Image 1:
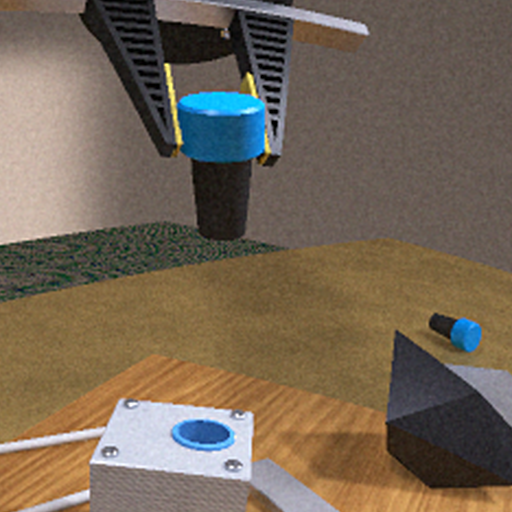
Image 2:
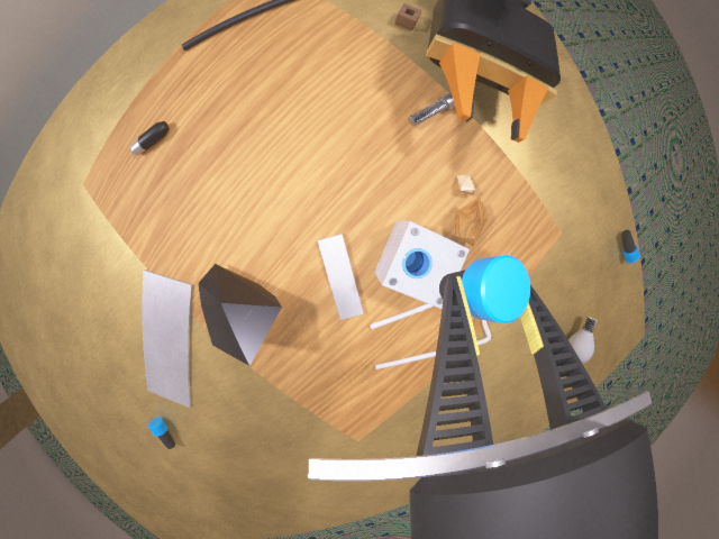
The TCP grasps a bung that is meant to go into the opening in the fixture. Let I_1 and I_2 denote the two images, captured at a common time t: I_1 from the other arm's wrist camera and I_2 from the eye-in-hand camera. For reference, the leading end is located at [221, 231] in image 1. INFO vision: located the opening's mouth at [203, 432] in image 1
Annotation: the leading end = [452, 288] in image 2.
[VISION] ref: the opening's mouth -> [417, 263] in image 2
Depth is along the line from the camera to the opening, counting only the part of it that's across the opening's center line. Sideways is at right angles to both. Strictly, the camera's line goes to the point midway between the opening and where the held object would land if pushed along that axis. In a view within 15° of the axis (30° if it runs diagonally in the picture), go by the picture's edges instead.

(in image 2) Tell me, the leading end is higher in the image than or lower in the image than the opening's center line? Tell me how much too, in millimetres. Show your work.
Leading end at [452, 288], opening at [417, 263]
Gap along the axis ≈ 67.5 mm
Pushed straight in, it lands at [415, 264]
Its miss has a component of 1.8 px down in the image
Scale that way ≈ 1.44 px/mm
Offset = 1.8 / 1.44 = 1.2 mm
So: Lower, 1.2 mm
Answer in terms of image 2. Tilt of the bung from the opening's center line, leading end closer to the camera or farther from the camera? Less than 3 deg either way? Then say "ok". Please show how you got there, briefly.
Leading end at [452, 288]
30 mm back along its center line: [490, 289]
If it were straight, that would be at [480, 307]
The difference has a component of 0.4 px farther from the camera
At about 2.17 px/mm, that's 0.4 / 2.17 = 0.2 mm
Its tail end leans asin(0.2 / 30) = 0° that way
So: ok
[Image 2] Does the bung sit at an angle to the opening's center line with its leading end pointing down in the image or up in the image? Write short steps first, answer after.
Leading end at [452, 288]
30 mm back along its center line: [490, 289]
If it were straight, that would be at [480, 307]
The difference has a component of 21.0 px up in the image
At about 2.66 px/mm, that's 21.0 / 2.66 = 7.9 mm
Its tail end leans asin(7.9 / 30) = 15° that way, so its leading end points down in the image
So: Down
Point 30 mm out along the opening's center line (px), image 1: [210, 347]
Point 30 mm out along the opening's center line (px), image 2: [430, 271]
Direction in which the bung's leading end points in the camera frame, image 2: [-0.20, 0.05, 0.98]
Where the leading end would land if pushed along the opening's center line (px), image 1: [207, 430]
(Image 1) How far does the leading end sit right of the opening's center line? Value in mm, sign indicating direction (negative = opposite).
1.0
